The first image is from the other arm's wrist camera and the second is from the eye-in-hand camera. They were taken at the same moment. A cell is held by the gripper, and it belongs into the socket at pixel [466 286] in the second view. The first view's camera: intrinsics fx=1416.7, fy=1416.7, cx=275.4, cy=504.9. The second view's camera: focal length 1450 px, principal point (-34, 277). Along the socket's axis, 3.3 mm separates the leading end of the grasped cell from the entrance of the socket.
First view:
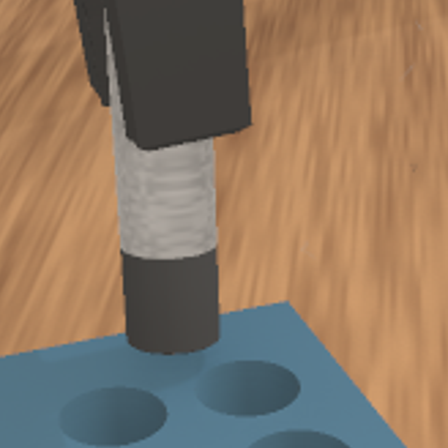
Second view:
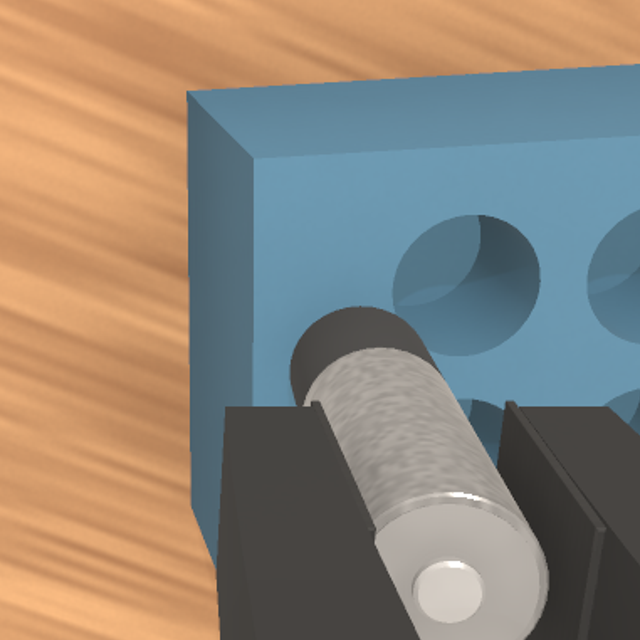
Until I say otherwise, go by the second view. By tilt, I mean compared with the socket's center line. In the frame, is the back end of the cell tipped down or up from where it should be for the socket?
up
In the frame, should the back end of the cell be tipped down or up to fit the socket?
down
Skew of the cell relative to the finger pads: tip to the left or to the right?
Right
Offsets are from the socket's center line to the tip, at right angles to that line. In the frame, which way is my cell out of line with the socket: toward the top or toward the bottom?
bottom
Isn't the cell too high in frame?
No
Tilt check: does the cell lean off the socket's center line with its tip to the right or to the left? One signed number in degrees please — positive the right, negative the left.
9
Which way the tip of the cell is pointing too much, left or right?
It points too much to the right.
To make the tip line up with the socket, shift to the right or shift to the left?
Right
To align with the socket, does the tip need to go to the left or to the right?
Right
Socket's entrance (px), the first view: (247, 387)
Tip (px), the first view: (173, 339)
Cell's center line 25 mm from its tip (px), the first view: (165, 176)
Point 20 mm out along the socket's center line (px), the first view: (244, 266)
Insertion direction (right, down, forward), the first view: [0.01, 0.80, 0.60]
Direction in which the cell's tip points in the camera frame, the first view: [0.02, 0.89, 0.46]
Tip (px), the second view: (358, 370)
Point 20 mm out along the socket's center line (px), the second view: (543, 351)
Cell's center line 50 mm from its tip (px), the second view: (446, 586)
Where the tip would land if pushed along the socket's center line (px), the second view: (349, 359)
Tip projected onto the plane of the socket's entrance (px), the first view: (174, 357)
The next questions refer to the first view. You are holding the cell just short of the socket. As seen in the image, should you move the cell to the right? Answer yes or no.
Yes
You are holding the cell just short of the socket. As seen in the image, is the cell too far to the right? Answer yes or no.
No
